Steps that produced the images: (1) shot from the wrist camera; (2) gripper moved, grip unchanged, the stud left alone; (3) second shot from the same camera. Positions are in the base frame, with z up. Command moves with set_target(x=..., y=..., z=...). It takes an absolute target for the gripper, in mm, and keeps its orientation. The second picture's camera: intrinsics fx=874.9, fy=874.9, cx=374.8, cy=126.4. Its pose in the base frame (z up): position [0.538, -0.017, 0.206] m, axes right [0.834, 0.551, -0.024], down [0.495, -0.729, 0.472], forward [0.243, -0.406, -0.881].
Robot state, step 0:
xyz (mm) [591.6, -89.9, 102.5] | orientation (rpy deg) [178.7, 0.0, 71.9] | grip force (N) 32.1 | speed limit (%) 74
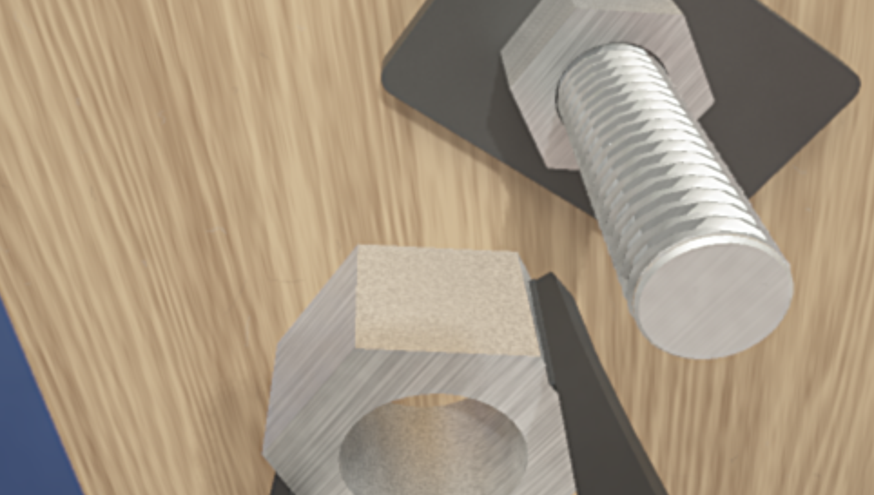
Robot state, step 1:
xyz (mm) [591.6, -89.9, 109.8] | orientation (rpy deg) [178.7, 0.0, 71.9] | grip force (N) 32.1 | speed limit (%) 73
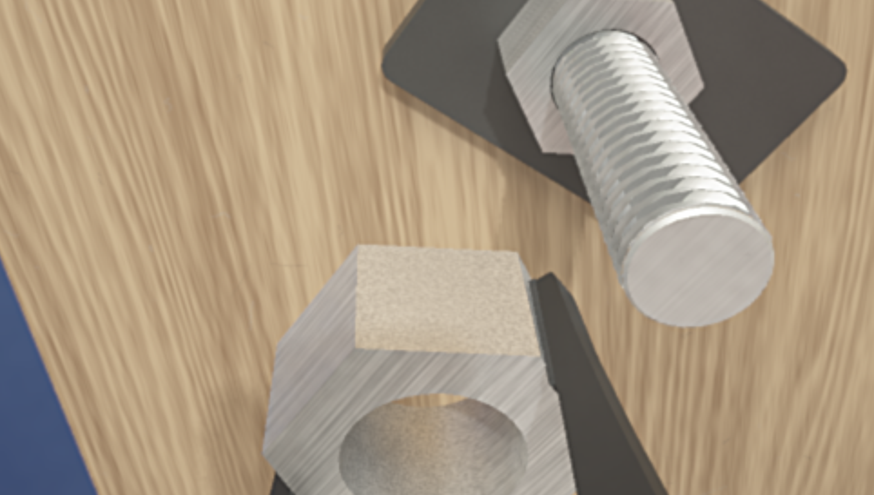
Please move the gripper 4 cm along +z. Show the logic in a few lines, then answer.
Now at [591.6, -89.9, 109.8]
Move by [0.0, 0.0, 40.0]
x: 591.6 + 0.0 = 591.6
y: -89.9 + 0.0 = -89.9
z: 109.8 + 40.0 = 149.8
Answer: set_target(x=591.6, y=-89.9, z=149.8)
